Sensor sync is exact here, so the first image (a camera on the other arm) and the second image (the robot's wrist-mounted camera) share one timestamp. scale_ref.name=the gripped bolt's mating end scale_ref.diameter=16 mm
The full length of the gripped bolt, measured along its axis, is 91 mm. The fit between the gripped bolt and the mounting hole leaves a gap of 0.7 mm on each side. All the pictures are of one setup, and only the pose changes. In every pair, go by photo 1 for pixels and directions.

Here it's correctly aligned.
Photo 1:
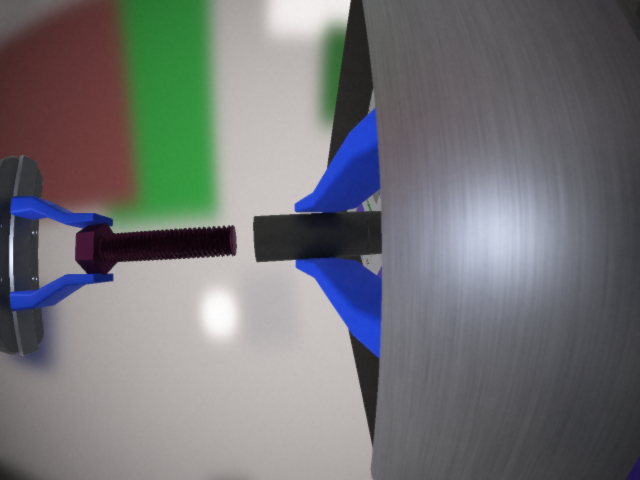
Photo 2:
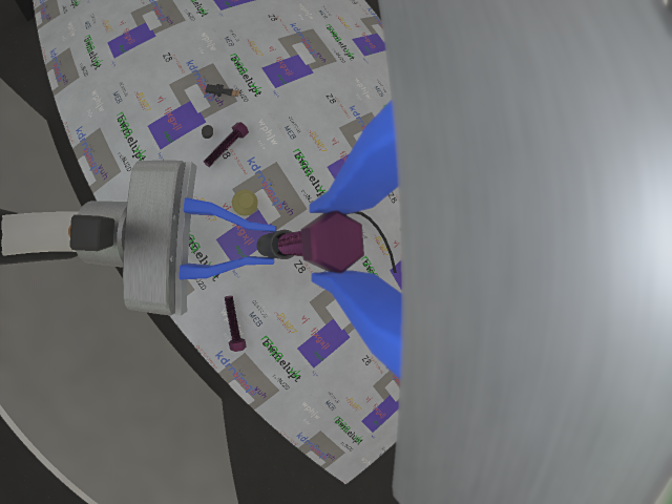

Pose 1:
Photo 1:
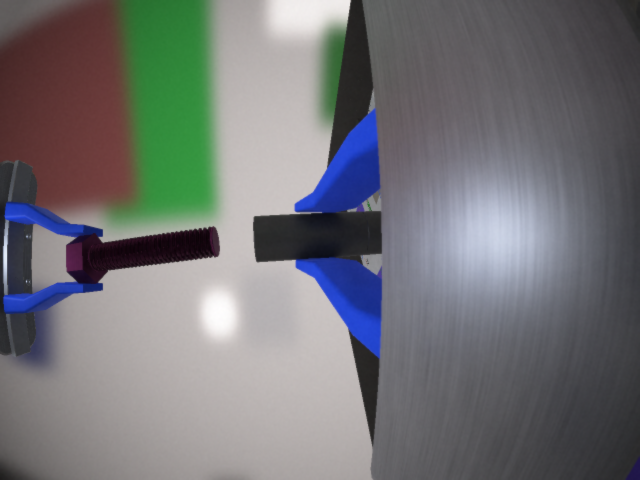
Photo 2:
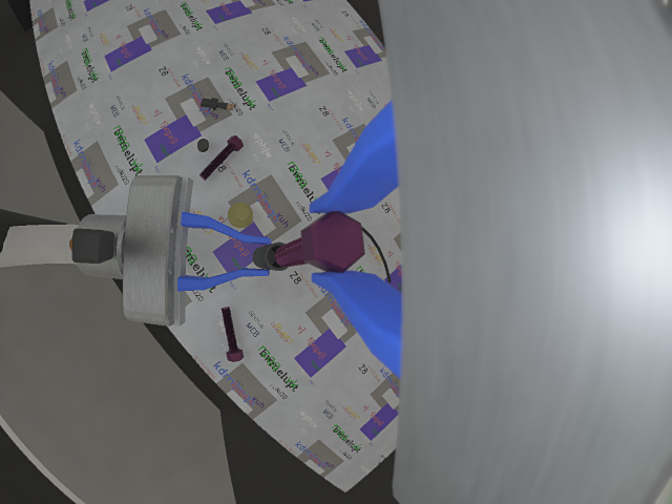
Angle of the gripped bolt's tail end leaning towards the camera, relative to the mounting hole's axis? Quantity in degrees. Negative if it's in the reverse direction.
-1
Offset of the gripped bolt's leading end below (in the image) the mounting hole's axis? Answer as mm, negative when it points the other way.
0.0
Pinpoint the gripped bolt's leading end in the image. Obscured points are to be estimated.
x=216, y=241

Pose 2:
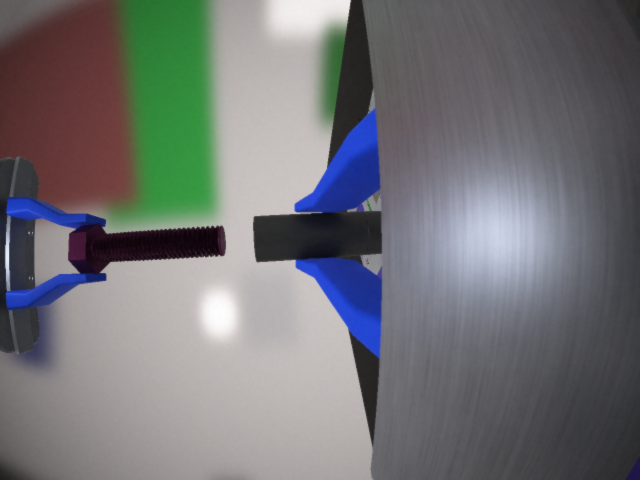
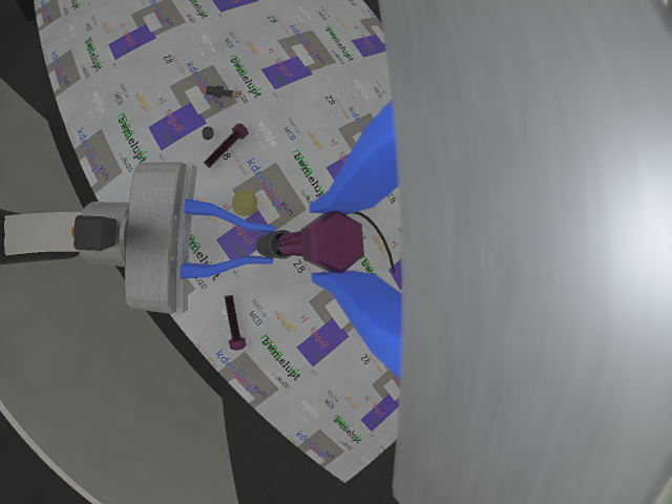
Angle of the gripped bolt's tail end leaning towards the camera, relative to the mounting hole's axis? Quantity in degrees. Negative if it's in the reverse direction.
0
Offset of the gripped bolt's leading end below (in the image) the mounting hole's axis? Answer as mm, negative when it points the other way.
-0.2
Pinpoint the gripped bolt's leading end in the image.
x=223, y=240

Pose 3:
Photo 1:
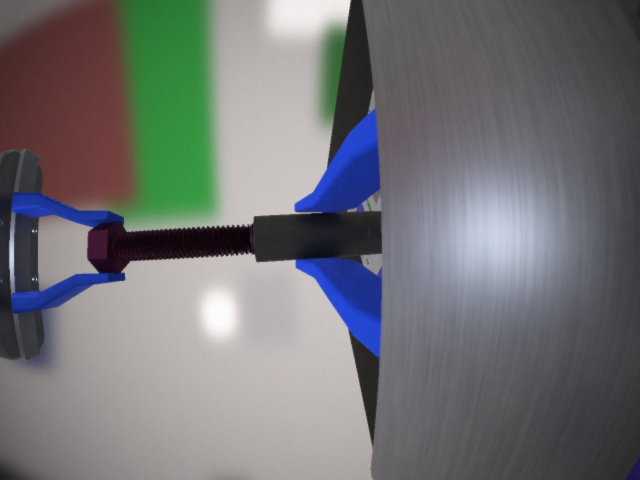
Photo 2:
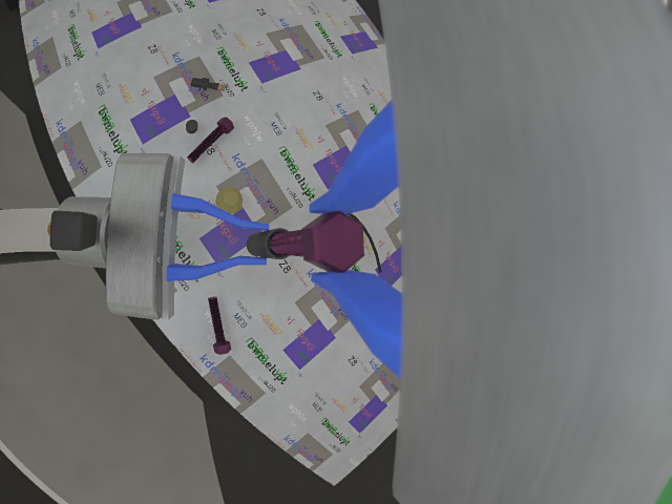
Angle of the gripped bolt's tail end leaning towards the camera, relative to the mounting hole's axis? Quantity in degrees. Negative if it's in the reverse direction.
0
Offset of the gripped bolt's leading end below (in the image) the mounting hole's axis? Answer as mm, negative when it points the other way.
-0.1
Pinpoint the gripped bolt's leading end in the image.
x=254, y=239

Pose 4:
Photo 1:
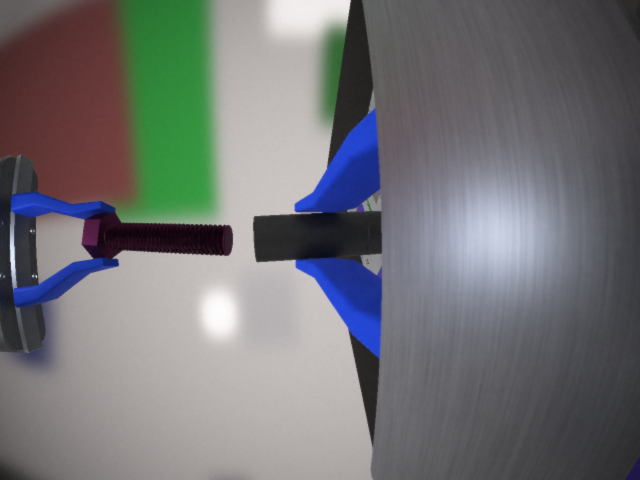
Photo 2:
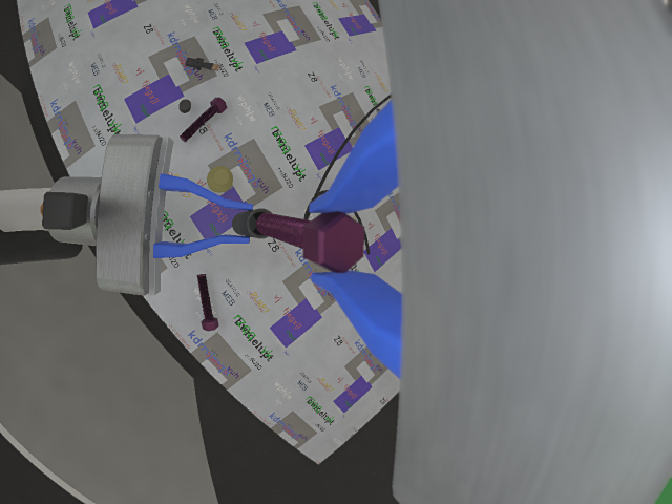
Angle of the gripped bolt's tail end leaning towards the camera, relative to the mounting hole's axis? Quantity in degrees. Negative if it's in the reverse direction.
-7
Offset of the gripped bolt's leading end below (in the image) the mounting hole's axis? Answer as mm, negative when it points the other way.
-0.2
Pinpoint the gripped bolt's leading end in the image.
x=229, y=240

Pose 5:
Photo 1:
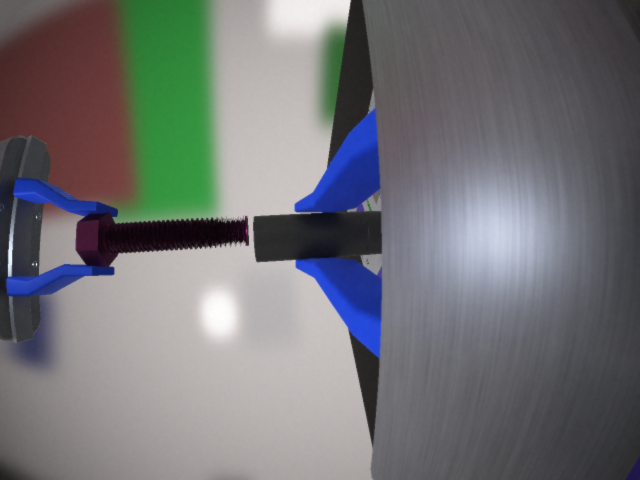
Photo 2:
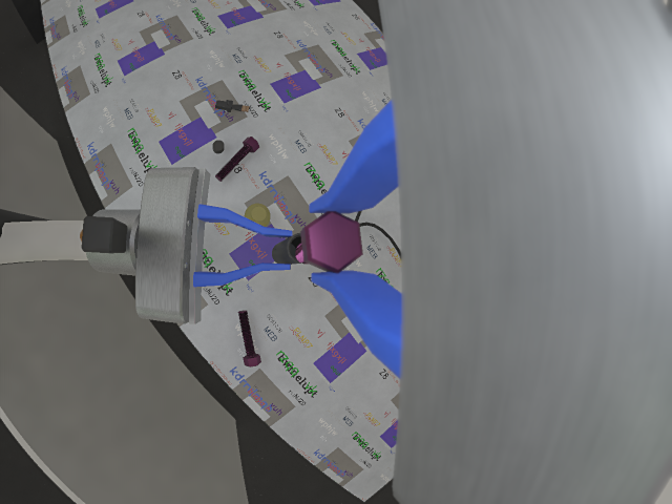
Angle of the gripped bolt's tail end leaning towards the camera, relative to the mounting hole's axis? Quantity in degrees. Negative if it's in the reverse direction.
7
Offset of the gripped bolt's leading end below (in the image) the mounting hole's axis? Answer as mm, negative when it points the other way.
-4.4
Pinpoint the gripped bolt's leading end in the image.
x=248, y=230
